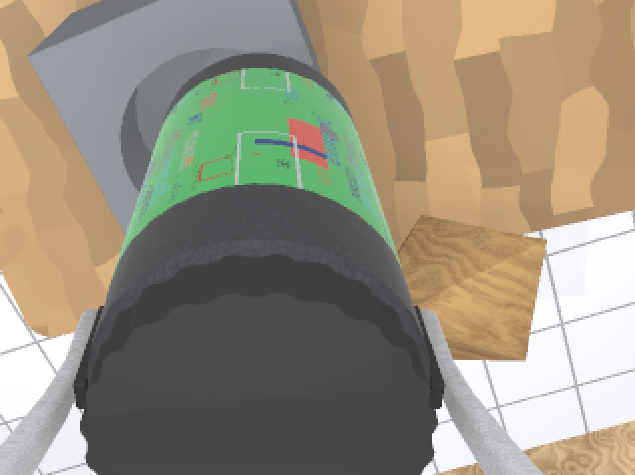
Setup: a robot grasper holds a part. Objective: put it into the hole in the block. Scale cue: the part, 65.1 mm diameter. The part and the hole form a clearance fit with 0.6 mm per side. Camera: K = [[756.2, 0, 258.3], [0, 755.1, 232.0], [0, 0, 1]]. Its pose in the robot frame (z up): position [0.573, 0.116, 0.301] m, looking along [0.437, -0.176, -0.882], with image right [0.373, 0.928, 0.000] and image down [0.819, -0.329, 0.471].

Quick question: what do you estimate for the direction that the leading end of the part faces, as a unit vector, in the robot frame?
[0.00, 0.00, -1.00]
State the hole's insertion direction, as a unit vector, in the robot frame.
[0.00, 0.00, -1.00]
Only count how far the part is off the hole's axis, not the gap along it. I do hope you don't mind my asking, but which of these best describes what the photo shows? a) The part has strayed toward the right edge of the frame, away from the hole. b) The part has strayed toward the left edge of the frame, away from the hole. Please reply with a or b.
a
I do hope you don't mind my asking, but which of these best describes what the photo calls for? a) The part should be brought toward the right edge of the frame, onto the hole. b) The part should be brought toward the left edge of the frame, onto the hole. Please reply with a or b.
b
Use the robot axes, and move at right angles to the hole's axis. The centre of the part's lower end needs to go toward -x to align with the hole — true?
Yes
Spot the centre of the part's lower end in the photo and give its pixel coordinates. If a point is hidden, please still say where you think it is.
x=258, y=147
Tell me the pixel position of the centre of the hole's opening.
x=219, y=146
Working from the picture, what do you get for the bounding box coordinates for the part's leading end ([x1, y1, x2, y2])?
[167, 57, 349, 227]
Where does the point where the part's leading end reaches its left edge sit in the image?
x=167, y=141
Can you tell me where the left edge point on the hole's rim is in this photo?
x=120, y=139
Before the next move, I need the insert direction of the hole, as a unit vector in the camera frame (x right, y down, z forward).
[0.00, -0.47, 0.88]
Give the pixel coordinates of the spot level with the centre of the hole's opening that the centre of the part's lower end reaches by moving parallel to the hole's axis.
x=258, y=147
